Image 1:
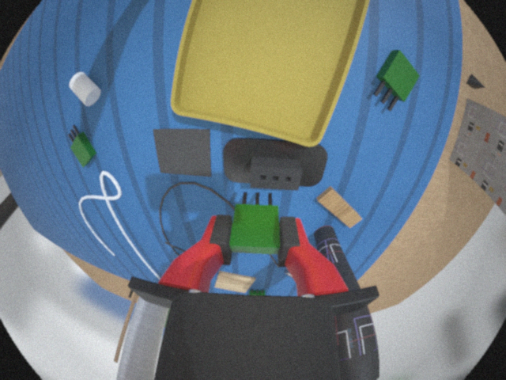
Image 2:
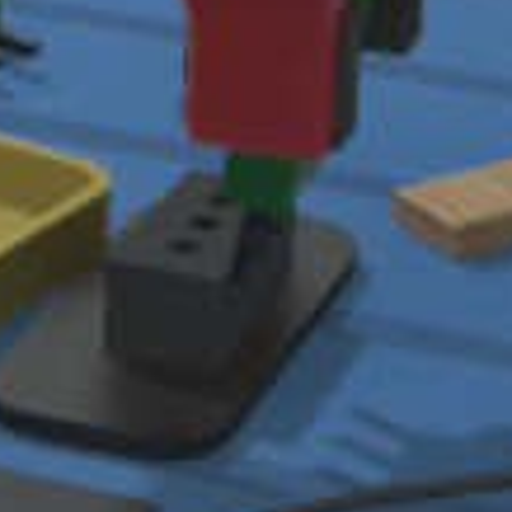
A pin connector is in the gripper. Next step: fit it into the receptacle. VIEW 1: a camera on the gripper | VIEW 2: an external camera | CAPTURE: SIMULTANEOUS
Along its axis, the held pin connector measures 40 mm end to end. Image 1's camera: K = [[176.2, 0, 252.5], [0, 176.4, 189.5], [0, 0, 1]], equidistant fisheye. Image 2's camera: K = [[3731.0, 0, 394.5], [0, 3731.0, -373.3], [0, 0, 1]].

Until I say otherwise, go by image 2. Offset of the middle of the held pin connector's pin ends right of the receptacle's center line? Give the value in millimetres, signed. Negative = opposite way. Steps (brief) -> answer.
Tip at (256, 254), receptacle at (204, 222)
Gap along the axis ≈ 2.0 mm
Pushed straight in, it lands at (255, 268)
Its miss has a component of 53.3 px right
Scale that way ≈ 7.55 px/mm
Offset = 53.3 / 7.55 = 7.1 mm
Answer: +7.1

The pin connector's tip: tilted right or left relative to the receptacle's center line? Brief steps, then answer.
Tip at (256, 254)
10 mm back along its center line: (272, 187)
If it were straight, that would be at (260, 183)
The difference has a component of 12.6 px right
At about 7.7 px/mm, that's 12.6 / 7.7 = 1.6 mm
Its rear end leans asin(1.6 / 10) = 9° that way, so its tip points left
Answer: Left

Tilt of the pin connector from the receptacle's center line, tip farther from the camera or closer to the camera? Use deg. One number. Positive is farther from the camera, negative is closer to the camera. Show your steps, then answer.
If it were straight, the pin connector would be seen about 65° from end-on
It's seen about 62° from end-on
Its rear end leans 65 - 62 = 3° closer to the camera, so its tip points farther from the camera
Answer: +3

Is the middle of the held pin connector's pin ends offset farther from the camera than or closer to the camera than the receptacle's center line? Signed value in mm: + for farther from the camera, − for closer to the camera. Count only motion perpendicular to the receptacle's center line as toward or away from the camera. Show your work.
Image 2: tip at (256, 254), receptacle at (204, 222)
Image 1: tip at (257, 193), receptacle at (275, 178)
Let g be the gap along the axis, d the offset away from image 2's camera, and s the offset to the right in image 2
s ≈ 7.1 mm
In image 2 it looks -3.9 mm out along the axis: 0.91 g + 0.42 d = -3.9
In image 1 it looks -12.7 mm across the axis (right is positive): 0.99 d + 0.1 s = -12.7
Solving: g = 2.0 mm, d = -13.5 mm
Answer: -13.5
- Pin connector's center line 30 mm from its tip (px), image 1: (255, 234)
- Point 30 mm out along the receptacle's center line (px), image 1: (279, 211)
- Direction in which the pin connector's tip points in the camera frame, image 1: [0.06, -0.72, 0.69]
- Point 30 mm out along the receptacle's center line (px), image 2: (215, 13)
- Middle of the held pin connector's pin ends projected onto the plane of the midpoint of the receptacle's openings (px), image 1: (257, 191)

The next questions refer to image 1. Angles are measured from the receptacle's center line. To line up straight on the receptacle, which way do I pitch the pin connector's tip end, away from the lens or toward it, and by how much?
Away from the lens, 10°

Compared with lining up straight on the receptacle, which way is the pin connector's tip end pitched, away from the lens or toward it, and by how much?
Toward the lens, 10°
